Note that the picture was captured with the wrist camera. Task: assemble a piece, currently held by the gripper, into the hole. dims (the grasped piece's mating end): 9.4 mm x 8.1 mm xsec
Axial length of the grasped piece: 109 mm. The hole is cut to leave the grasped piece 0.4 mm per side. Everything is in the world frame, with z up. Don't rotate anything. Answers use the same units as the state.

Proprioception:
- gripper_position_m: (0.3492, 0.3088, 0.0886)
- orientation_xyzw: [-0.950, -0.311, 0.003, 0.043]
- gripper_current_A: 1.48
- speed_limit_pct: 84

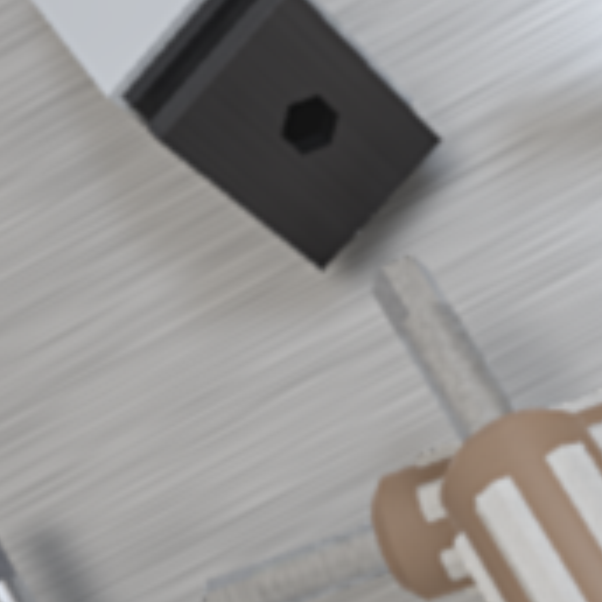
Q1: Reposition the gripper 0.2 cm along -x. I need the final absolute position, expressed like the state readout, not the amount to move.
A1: (0.3472, 0.3088, 0.0886)
